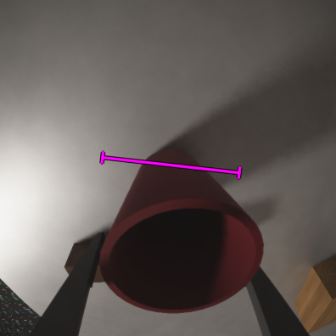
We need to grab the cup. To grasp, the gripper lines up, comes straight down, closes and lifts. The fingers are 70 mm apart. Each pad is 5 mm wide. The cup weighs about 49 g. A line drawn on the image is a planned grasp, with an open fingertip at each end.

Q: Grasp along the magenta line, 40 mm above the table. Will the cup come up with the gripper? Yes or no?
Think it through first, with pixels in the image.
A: Open fingertips: [102, 157] and [239, 172]
Way in: clear.
The fingers overlap it by 43 mm from their tips.
They meet a corner or a slope.
That's too steep for friction to hold.
Answer: No
